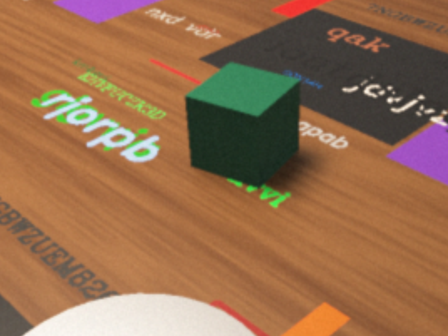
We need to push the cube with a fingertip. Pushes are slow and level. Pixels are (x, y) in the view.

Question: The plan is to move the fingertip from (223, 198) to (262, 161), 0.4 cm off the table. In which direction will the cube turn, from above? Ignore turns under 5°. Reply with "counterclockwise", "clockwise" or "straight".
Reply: counterclockwise
